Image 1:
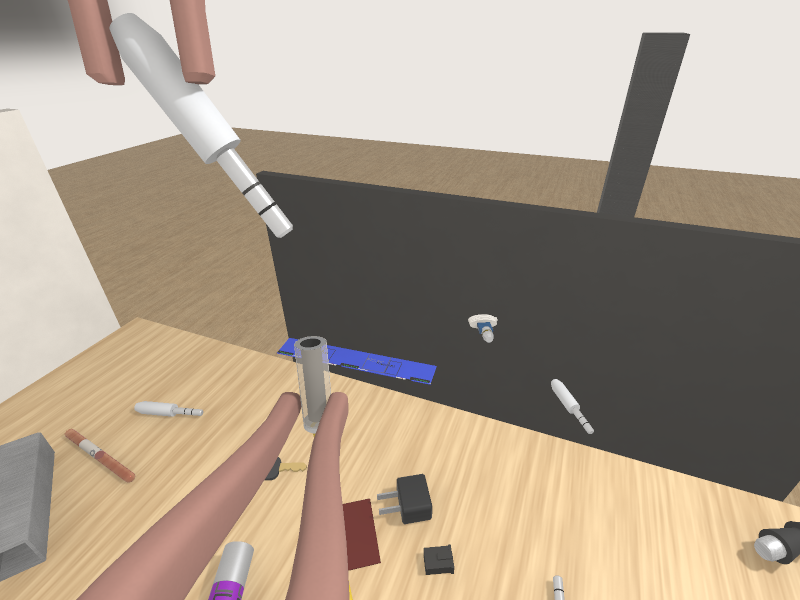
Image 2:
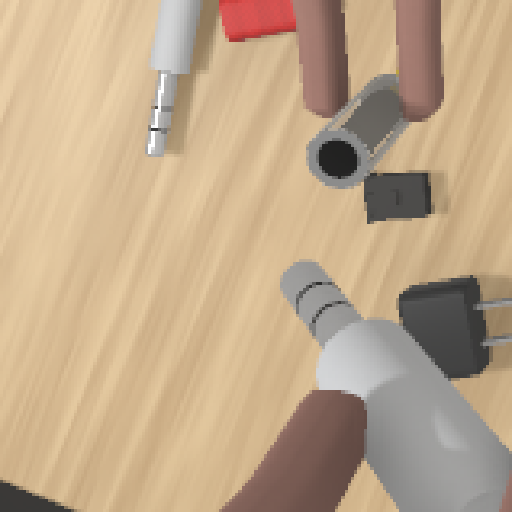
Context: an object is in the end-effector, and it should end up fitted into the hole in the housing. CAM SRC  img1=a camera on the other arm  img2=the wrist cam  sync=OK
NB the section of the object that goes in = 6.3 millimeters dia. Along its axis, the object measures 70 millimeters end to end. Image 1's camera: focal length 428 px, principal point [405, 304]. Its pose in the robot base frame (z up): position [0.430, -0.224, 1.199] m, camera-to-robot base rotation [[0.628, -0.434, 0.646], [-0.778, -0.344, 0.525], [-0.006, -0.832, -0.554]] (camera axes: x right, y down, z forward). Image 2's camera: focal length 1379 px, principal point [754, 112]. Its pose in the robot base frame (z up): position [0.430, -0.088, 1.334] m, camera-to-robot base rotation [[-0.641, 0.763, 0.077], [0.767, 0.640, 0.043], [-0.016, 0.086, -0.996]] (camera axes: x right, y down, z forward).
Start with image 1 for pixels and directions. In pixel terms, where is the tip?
[286, 233]
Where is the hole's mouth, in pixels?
[310, 342]
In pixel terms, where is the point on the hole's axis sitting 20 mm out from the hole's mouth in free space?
[304, 287]
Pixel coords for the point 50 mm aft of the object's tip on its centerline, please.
[175, 90]
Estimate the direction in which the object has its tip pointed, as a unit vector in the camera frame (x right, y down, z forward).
[0.56, 0.78, 0.29]
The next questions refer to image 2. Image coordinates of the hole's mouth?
[338, 158]
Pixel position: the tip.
[301, 279]
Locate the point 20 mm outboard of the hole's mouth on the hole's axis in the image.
[298, 202]
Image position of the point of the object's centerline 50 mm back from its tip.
[422, 437]
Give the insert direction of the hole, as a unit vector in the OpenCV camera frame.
[0.01, -0.30, 0.95]
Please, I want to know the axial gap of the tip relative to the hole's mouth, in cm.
3.7 cm
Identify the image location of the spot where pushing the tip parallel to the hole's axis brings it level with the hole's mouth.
[372, 188]
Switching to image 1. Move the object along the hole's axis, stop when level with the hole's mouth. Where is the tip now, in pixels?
[298, 336]
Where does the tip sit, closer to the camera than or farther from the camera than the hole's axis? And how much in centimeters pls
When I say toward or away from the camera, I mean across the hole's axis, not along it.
Farther, 0.6 cm
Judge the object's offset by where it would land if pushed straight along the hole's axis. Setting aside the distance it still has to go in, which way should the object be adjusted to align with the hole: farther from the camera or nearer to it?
Nearer
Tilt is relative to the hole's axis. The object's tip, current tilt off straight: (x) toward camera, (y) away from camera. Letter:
x
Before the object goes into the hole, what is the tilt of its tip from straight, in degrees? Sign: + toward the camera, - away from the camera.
+10°
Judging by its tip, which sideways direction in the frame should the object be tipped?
Left
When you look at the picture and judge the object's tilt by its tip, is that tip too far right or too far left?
The tip is too far right.
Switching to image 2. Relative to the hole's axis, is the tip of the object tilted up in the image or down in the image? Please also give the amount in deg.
Up, 1°
